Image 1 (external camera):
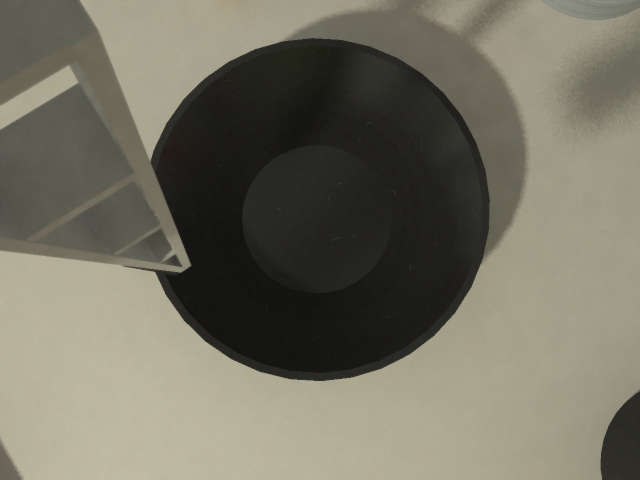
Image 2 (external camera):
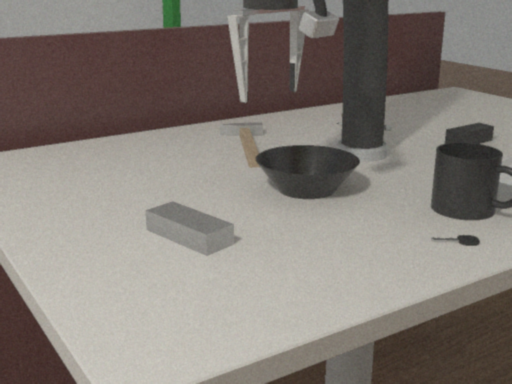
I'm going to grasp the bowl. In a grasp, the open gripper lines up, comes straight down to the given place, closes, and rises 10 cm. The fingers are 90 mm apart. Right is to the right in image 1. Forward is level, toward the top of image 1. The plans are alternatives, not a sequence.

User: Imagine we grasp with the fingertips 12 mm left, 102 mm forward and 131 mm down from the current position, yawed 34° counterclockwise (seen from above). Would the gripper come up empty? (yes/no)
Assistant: yes

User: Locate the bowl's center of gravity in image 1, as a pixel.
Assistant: (316, 213)

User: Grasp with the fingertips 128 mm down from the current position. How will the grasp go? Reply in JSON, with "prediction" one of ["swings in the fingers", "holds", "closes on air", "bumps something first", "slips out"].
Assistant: {"prediction": "swings in the fingers"}

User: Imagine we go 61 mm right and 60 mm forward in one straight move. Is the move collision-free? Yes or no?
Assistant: Yes
